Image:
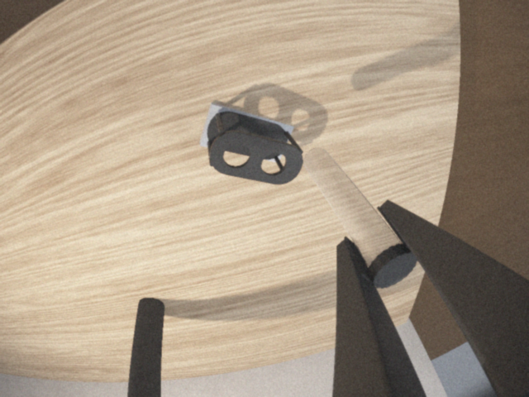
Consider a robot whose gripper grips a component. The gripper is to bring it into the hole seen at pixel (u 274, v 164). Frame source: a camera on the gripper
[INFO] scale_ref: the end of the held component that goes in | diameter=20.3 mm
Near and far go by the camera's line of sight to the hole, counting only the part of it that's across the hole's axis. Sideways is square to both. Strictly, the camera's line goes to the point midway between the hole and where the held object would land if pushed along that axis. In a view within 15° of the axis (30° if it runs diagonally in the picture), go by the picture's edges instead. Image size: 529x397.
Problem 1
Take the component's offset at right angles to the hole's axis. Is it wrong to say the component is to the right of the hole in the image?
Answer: No
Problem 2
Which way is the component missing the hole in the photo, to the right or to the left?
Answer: It's missing it to the right.
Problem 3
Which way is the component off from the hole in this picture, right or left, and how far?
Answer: Right, 30.6 mm
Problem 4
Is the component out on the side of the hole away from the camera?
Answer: No
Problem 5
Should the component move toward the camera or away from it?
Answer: away
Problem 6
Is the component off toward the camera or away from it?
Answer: toward
